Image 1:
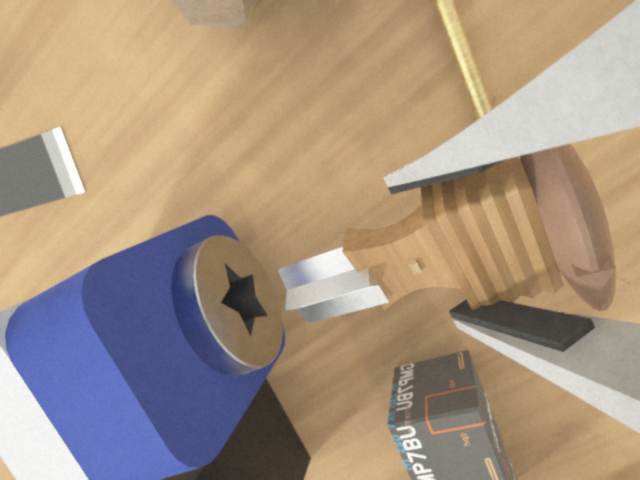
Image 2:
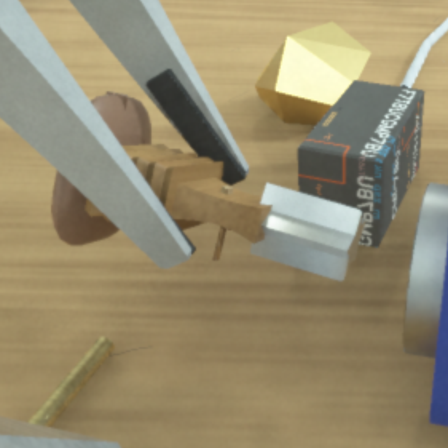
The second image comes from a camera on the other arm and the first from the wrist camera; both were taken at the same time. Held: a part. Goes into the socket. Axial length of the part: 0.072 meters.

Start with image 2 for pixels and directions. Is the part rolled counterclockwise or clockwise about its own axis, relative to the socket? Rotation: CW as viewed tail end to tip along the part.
counterclockwise
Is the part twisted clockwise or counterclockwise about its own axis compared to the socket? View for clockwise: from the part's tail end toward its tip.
counterclockwise
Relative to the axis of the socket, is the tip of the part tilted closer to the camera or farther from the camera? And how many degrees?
farther, 1 deg
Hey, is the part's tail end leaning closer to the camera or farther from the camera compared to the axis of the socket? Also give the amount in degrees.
closer, 1 deg
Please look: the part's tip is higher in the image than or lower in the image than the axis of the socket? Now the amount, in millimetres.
higher, 3.2 mm
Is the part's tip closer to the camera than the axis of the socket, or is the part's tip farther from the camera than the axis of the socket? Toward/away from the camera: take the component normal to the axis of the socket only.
farther
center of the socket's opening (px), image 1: (244, 298)
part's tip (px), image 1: (296, 291)
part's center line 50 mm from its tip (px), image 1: (479, 235)
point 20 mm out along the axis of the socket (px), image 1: (302, 272)
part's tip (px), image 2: (355, 244)
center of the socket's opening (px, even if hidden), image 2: (417, 267)
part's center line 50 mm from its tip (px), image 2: (167, 188)
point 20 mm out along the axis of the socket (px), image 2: (335, 255)
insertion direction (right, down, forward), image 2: [0.98, 0.14, -0.16]
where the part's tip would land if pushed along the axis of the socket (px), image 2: (420, 254)
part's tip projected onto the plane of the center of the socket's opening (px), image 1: (250, 311)
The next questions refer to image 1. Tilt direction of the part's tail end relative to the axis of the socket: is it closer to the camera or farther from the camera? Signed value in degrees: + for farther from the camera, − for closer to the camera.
-6
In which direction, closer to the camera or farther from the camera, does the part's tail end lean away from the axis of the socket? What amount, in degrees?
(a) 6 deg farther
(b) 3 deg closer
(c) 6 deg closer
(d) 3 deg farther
c
